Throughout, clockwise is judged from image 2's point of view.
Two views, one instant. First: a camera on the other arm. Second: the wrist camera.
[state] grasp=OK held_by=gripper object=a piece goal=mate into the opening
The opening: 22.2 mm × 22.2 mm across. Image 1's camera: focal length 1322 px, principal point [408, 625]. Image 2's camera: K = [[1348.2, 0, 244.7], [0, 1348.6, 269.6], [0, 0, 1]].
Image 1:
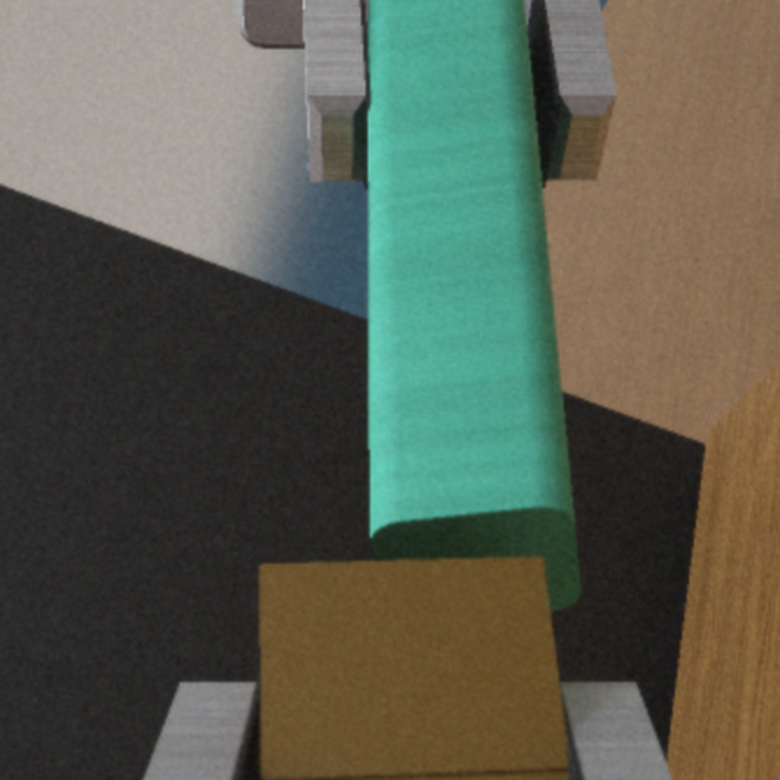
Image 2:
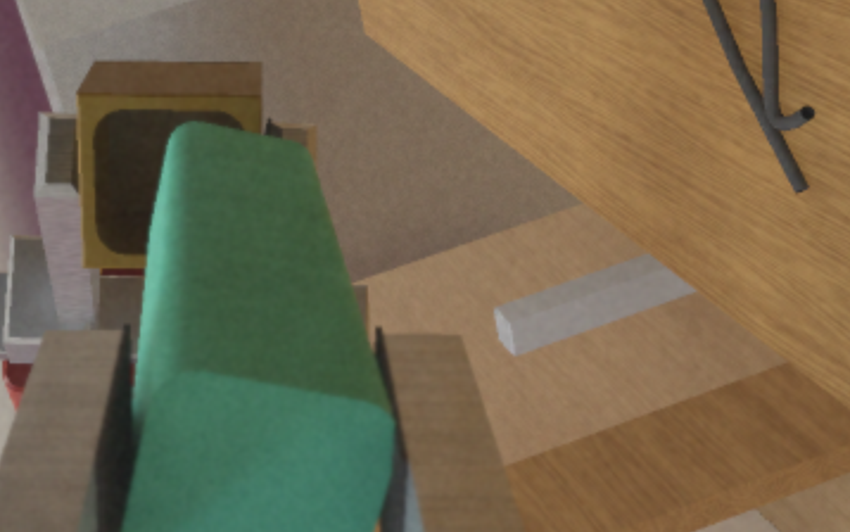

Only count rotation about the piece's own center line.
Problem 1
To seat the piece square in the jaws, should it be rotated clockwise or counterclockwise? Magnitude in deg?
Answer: counterclockwise, 12 deg
